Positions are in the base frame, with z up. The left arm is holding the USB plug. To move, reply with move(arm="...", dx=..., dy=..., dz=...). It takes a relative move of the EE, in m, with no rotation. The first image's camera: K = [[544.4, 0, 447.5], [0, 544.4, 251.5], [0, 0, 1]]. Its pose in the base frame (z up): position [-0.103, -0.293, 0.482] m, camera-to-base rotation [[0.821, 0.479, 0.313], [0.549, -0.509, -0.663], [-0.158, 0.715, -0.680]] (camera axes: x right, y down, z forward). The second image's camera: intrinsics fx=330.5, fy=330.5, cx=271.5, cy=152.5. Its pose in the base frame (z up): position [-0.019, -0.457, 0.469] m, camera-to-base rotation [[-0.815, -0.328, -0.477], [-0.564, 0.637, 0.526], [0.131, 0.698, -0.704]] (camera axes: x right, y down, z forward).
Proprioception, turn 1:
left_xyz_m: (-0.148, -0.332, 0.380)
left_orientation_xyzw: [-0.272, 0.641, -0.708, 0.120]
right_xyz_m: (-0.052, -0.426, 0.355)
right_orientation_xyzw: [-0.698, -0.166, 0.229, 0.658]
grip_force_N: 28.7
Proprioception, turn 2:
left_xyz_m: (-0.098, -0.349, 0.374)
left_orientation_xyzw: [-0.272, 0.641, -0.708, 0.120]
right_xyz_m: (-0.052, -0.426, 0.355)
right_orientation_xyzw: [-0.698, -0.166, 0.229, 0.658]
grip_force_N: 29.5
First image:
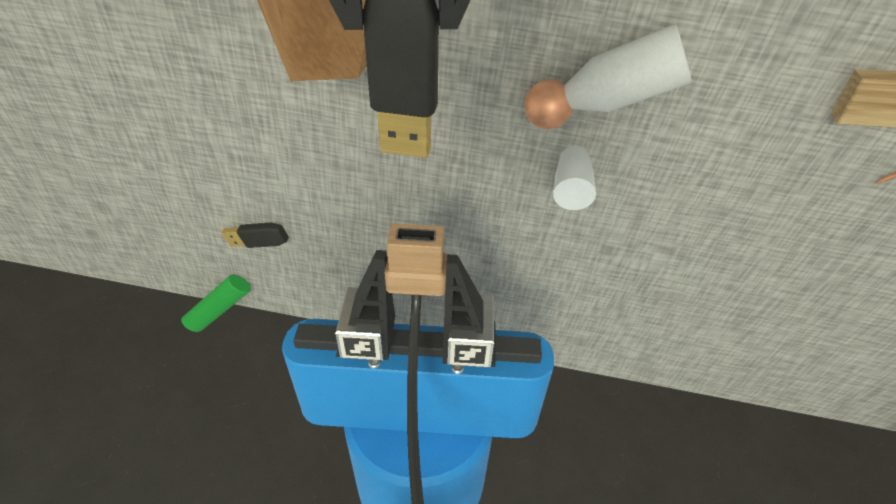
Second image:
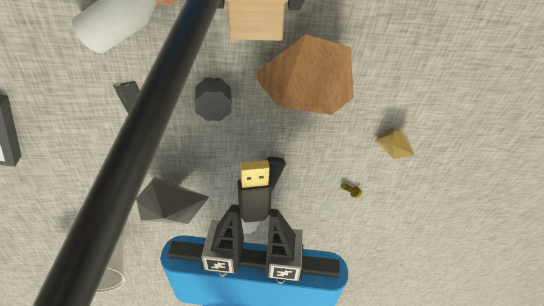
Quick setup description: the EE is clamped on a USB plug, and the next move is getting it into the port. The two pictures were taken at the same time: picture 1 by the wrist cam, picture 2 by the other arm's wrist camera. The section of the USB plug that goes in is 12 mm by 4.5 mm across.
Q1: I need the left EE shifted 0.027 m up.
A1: move(arm="left", dx=0.000, dy=0.000, dz=0.027)

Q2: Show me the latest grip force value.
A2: 29.5 N

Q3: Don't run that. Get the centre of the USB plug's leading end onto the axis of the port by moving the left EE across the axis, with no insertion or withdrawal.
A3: move(arm="left", dx=-0.002, dy=-0.002, dz=-0.020)
